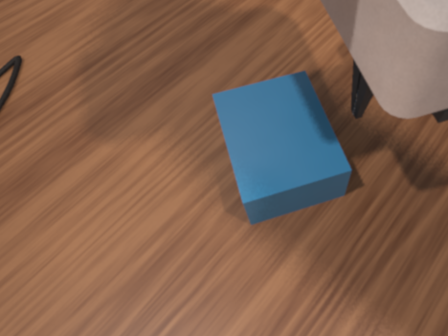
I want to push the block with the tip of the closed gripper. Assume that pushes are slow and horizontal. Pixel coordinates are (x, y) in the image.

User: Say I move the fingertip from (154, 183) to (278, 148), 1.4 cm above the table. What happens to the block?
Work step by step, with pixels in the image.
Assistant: In the image, it goes mostly right.
The center of mass is at (278, 145).
The push's line passes through the center of mass.
Pushing right, through the center of mass, slides it with almost no turn.
Answer: It slides along with almost no turn.
